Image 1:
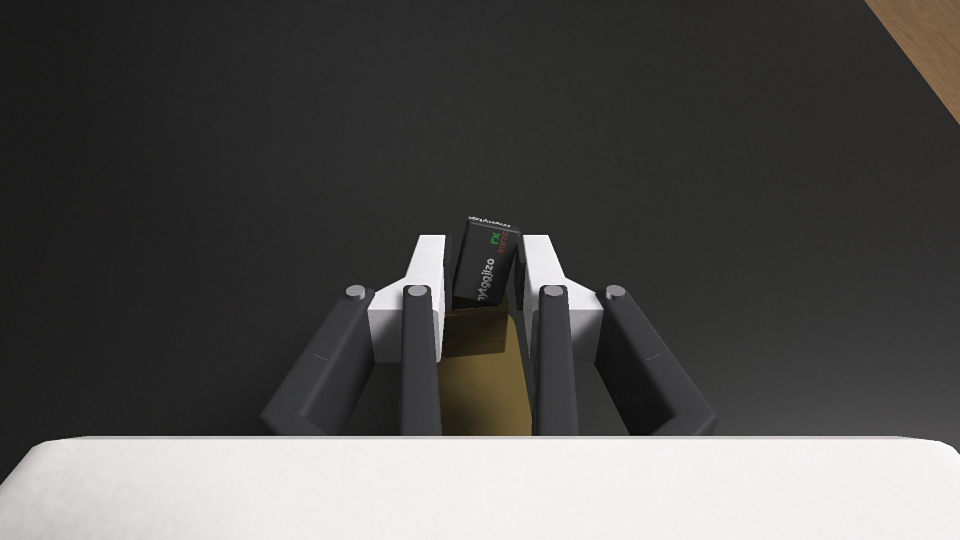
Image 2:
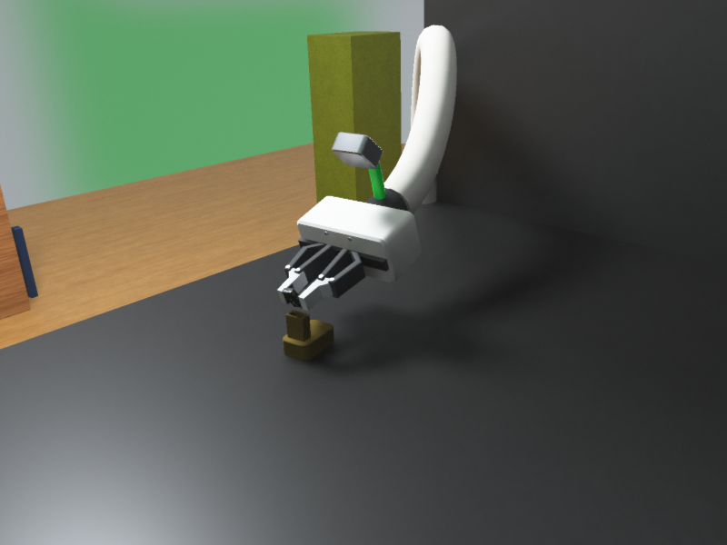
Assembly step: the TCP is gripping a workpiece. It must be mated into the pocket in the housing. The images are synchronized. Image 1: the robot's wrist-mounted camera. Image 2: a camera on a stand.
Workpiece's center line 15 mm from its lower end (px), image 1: (487, 251)
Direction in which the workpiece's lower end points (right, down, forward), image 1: [-0.23, 0.91, 0.35]
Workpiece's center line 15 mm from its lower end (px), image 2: (292, 295)
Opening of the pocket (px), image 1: (472, 296)
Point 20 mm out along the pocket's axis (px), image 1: (472, 257)
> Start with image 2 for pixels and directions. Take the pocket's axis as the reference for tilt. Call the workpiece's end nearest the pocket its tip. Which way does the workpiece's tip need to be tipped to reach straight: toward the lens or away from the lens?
Toward the lens, by 12°.
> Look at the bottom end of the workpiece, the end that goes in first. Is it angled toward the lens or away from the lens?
away
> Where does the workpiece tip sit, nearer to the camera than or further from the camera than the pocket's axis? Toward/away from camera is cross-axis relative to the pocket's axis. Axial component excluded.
Further
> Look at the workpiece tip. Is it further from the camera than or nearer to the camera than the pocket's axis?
Further
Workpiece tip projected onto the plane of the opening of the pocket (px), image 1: (475, 311)
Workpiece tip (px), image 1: (475, 296)
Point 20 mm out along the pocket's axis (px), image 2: (296, 296)
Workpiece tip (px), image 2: (300, 305)
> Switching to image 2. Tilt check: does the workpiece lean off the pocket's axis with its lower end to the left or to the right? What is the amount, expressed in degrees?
Right, 30 deg
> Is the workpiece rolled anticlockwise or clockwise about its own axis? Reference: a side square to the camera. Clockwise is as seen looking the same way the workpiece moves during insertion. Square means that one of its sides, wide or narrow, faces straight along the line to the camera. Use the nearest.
Anticlockwise
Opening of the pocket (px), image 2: (297, 314)
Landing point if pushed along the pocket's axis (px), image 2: (300, 312)
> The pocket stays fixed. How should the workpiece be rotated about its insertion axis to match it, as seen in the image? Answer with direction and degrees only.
counterclockwise 6 degrees
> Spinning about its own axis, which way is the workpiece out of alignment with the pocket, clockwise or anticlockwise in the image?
It's out clockwise.
